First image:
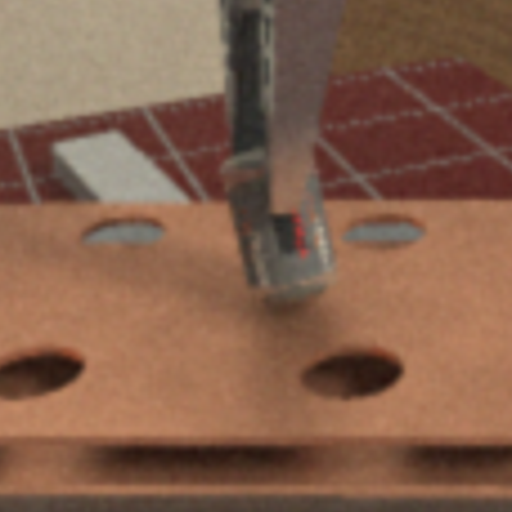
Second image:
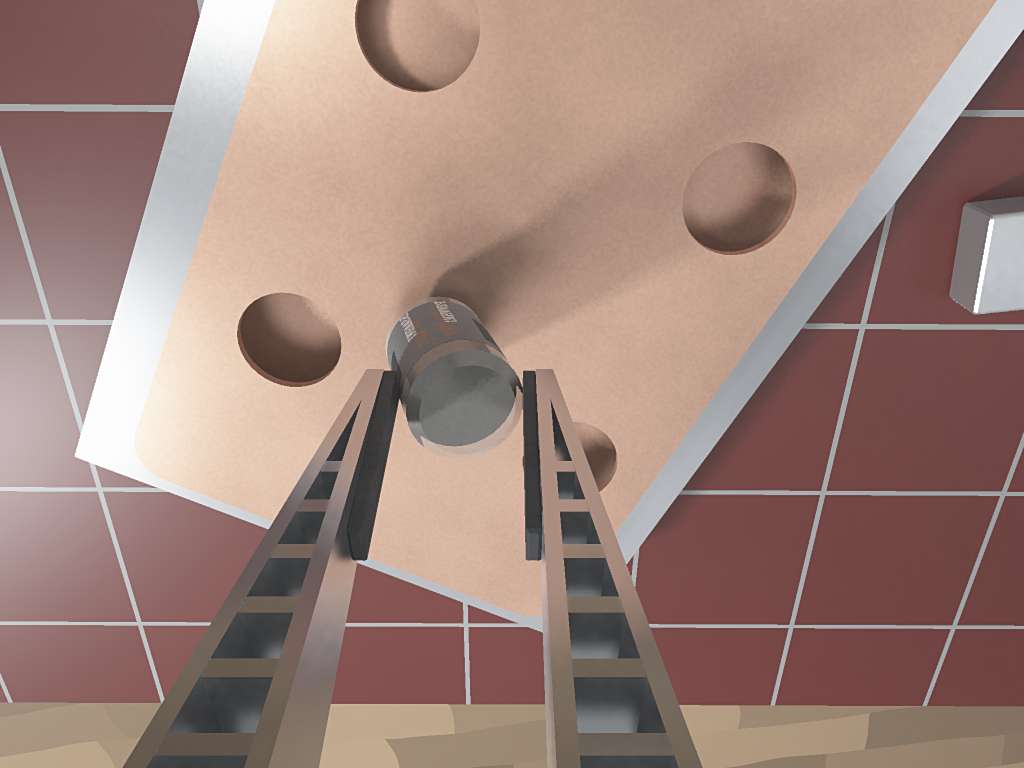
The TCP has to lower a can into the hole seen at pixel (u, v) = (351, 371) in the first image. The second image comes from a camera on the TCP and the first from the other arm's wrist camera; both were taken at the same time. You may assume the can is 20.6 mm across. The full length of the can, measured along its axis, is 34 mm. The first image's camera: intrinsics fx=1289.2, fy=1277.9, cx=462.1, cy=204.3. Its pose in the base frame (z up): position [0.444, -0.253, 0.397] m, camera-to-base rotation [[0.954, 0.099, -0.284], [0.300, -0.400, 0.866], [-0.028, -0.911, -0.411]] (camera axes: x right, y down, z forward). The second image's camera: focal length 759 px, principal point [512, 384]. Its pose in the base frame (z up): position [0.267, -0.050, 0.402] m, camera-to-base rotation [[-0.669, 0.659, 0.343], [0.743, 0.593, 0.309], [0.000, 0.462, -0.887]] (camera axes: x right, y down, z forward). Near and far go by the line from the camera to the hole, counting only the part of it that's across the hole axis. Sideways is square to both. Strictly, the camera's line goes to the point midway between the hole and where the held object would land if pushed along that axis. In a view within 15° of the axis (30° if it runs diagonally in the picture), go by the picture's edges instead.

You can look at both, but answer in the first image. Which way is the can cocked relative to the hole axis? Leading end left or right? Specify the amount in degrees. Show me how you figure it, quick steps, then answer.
Leading end at [296, 294]
30 mm back along its center line: [268, 167]
If it were straight, that would be at [284, 174]
The difference has a component of 17.0 px left
At about 4.57 px/mm, that's 17.0 / 4.57 = 3.7 mm
Its tail end leans asin(3.7 / 30) = 7° that way, so its leading end points right
=> right, 7°
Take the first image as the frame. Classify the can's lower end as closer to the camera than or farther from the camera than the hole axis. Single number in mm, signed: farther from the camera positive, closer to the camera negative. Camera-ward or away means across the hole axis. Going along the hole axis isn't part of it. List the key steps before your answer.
The first image: leading end at [296, 294], hole at [351, 371]
The second image: leading end at [434, 341], hole at [289, 341]
Let g be the gap along the axis, d the offset away from the first image's camera, and s the offset to the right in the first image
s ≈ -10.6 mm
In the first image it looks 18.5 mm out along the axis: 0.85 g + 0.52 d + 0.01 s = 18.5
In the second image it looks 24.5 mm across the axis (right is positive): 0.95 d + 0.32 s = 24.5
Solving: g = 3.9 mm, d = 29.4 mm
=> 29.4
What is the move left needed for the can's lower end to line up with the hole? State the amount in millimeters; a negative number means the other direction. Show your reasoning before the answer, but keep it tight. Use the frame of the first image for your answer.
Leading end at [296, 294], hole at [351, 371]
Gap along the axis ≈ 3.9 mm
Pushed straight in, it lands at [297, 309]
Its miss has a component of 48.5 px left
Scale that way ≈ 4.59 px/mm
Offset = 48.5 / 4.59 = 10.6 mm
=> -10.6
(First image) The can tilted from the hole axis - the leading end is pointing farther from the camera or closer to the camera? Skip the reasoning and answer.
closer
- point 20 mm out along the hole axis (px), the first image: [345, 287]
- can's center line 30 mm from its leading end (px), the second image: [464, 402]
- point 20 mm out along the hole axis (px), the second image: [262, 384]
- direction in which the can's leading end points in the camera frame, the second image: [-0.26, -0.40, 0.88]
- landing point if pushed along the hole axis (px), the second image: [435, 333]
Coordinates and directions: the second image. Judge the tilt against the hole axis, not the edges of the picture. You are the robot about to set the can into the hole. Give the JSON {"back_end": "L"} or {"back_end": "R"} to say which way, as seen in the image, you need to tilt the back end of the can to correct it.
{"back_end": "L"}
